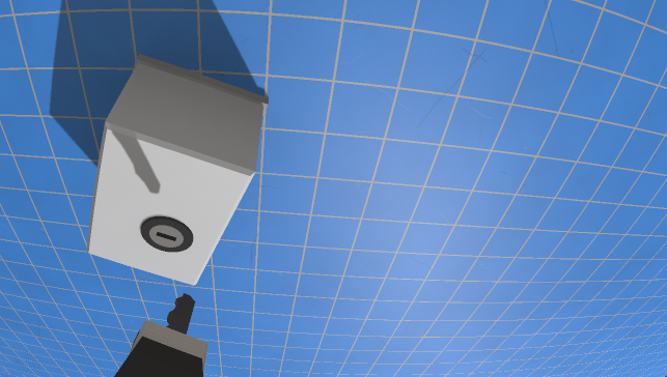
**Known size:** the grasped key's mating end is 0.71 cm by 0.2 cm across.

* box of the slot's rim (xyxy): [155, 231, 176, 241]
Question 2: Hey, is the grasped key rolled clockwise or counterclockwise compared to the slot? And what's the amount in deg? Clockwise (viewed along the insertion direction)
0.0 deg
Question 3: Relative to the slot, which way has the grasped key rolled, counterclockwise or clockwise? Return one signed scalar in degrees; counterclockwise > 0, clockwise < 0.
0.0
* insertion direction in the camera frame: [0.07, -0.70, 0.71]
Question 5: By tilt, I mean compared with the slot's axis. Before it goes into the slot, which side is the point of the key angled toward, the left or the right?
It's angled toward the right.
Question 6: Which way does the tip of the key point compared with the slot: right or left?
Right
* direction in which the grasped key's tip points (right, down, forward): [-0.02, -0.19, 0.98]
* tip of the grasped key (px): (185, 296)
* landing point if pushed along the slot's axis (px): (196, 244)
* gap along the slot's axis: 22.9 mm
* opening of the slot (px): (166, 236)
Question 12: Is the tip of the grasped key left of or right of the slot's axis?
right
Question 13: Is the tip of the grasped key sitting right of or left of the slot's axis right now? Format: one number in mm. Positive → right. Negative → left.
11.7
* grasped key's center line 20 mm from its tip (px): (176, 324)
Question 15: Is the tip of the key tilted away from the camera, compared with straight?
Yes
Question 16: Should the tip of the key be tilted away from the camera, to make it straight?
No
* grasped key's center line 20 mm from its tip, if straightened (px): (175, 348)
